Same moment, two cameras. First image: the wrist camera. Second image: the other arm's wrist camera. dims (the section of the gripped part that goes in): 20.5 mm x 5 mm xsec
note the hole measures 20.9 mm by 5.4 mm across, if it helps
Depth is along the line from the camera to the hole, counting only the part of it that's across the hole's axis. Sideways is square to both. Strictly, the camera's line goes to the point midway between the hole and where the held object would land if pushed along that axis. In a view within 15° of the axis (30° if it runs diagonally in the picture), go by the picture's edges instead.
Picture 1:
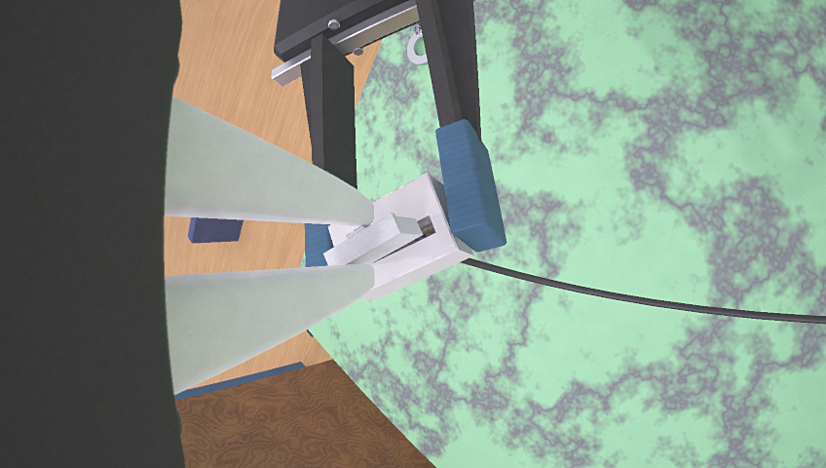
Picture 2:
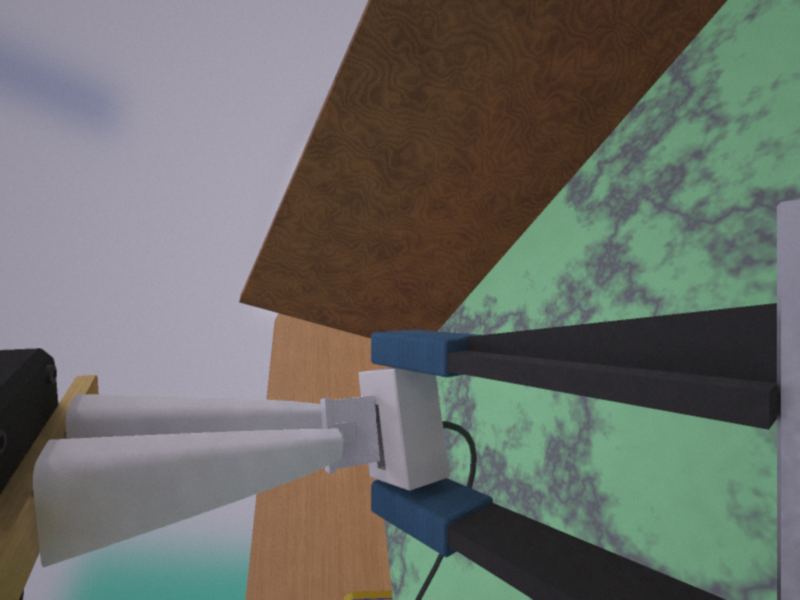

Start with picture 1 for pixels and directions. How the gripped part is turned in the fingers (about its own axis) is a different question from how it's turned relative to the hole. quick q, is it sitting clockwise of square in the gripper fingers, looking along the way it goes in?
no
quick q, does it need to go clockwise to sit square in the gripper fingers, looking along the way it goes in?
yes
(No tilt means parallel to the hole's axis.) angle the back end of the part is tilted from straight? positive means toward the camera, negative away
+2.7°
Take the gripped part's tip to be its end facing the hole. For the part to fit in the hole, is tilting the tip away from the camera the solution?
No
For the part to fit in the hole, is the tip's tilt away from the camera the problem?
Yes
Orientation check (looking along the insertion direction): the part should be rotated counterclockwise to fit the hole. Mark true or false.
False
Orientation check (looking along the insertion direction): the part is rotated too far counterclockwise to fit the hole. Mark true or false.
True
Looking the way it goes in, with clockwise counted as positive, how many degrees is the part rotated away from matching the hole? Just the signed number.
-2.5
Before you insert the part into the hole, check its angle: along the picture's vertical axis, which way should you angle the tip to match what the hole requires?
Down
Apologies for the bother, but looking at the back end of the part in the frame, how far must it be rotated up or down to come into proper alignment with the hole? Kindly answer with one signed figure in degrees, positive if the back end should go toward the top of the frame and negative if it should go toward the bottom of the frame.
+7.2°
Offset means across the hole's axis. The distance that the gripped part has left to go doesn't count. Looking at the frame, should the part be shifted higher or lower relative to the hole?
Higher
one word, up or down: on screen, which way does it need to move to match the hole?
up
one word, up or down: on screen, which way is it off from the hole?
down
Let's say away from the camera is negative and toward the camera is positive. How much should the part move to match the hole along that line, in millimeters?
+2.4 mm
